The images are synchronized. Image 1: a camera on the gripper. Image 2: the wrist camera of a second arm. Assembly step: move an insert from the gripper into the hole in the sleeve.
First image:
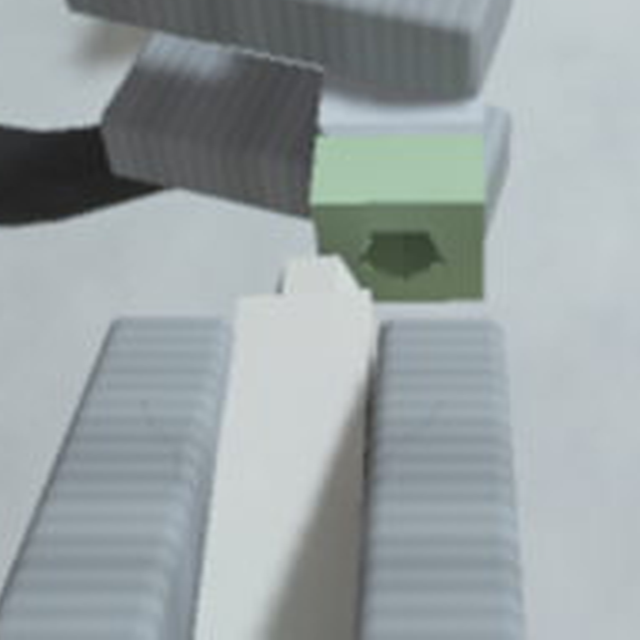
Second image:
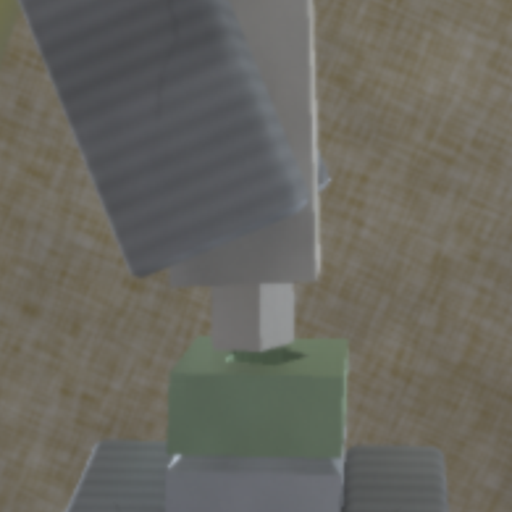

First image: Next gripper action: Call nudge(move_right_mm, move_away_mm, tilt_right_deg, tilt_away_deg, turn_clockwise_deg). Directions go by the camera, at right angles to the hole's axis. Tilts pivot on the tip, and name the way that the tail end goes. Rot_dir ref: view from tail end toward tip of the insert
nudge(6.1, -0.1, -1, 3, 1)
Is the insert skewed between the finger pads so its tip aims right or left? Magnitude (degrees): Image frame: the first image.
left, 1.4°
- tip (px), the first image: (315, 278)
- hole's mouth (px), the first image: (400, 254)
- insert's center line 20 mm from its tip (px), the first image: (295, 559)
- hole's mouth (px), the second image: (265, 354)
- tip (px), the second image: (251, 343)
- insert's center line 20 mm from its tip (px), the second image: (244, 72)
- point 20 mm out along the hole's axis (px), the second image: (272, 102)
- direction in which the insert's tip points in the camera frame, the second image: [0.03, 1.00, -0.05]
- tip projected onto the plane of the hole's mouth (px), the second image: (250, 374)
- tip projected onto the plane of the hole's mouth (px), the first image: (318, 251)
